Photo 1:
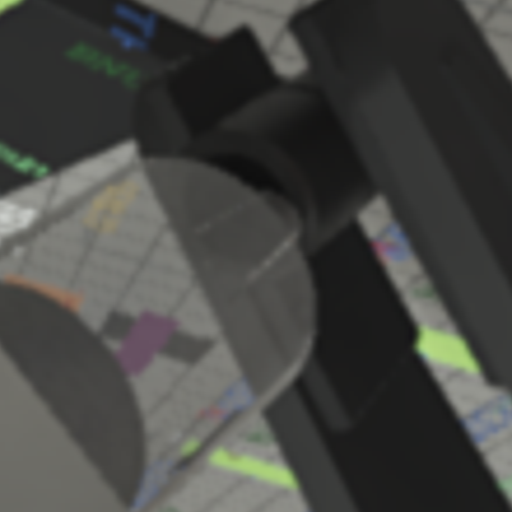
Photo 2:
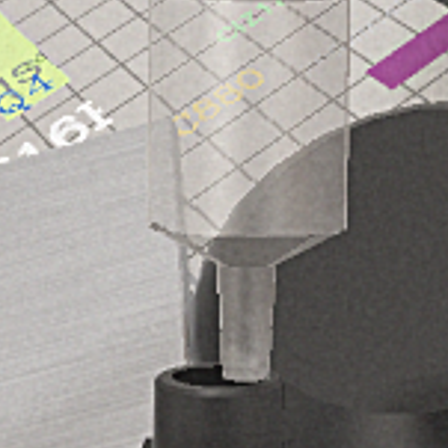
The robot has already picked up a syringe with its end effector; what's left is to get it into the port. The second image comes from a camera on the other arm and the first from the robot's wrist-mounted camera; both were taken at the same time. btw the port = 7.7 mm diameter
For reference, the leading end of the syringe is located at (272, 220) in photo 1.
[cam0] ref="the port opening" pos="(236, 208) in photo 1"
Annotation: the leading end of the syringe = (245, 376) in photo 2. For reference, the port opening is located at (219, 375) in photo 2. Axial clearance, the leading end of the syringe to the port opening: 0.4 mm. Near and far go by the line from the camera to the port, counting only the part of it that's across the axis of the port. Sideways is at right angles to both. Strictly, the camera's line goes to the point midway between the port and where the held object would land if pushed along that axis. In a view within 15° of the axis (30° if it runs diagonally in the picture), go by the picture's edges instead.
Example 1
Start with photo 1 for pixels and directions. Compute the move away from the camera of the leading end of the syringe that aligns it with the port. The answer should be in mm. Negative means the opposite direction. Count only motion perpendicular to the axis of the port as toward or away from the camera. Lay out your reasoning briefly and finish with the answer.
Photo 1: tip at (272, 220), port at (236, 208)
Photo 2: tip at (245, 376), port at (219, 375)
Let g be the gap along the axis, d the offset away from photo 1's camera, and s the offset downward in photo 1
s ≈ 2.0 mm
In photo 1 it looks -1.3 mm out along the axis: 0.53 g + 0.85 d - 0.01 s = -1.3
In photo 2 it looks 0.0 mm out along the axis: 0.97 g - 0.04 d - 0.22 s = 0.0
Solving: g = 0.4 mm, d = -1.7 mm
Answer: 1.7
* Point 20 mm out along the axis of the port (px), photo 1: (84, 320)
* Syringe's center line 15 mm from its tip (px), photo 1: (163, 303)
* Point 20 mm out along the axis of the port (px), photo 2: (223, 129)
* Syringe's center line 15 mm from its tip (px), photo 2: (247, 188)
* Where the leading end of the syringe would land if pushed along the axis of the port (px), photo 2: (245, 380)
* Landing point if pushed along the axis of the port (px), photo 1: (274, 218)

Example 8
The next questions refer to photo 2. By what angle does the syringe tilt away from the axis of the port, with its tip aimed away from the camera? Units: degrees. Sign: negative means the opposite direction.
0
